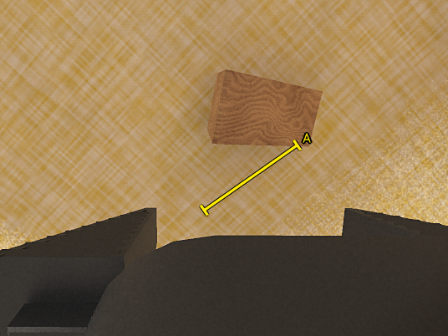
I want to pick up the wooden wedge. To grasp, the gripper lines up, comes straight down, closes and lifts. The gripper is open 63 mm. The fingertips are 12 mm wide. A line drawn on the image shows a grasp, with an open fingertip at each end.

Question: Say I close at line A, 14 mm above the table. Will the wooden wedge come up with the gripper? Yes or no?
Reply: No
